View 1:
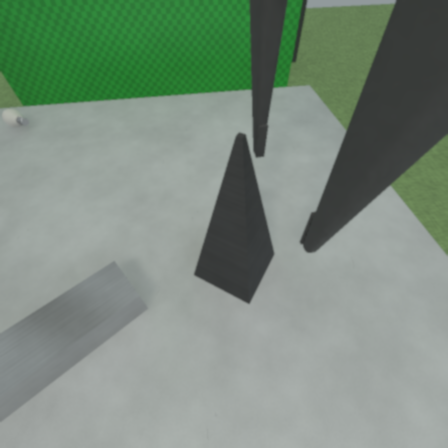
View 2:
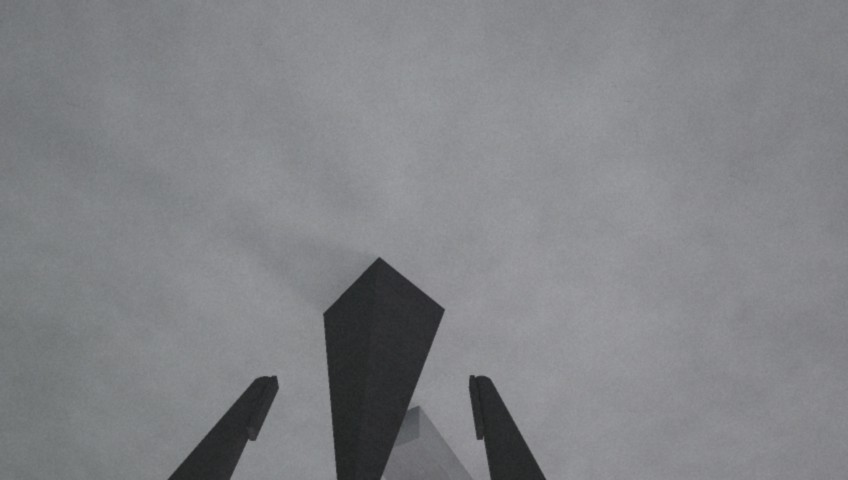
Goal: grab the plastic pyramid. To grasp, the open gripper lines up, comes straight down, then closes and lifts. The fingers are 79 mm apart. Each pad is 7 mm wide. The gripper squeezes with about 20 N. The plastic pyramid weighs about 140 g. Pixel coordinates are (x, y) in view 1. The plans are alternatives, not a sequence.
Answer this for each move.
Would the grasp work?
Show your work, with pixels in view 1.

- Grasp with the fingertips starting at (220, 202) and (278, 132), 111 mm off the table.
Way in: clear.
The fingers overlap it by 25 mm from their tips.
Width at the pads: 14 mm
Once gripped, the pads press on it about 10° from head-on.
Weight: about 140 g
Center of mass: (236, 242), 3 mm horizontally from the middle of where it's gripped
The pads can hold that.
Answer: Yes.

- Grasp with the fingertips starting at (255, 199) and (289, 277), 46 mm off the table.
Way in: clear.
The fingers overlap it by 13 mm from their tips.
They meet a corner or a slope.
That's too steep for friction to hold.
Answer: No.

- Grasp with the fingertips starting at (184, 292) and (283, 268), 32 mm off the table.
Way in: clear.
The fingers overlap it by 14 mm from their tips.
They meet a corner or a slope.
That's too steep for friction to hold.
Answer: No.

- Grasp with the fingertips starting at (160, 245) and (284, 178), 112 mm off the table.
Way in: clear.
Between the pads: nothing. They close 8 mm to the side of it.
Answer: No.

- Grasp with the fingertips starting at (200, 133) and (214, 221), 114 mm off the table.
Way in: clear.
Between the pads: nothing. They close 8 mm to the side of it.
Answer: No.
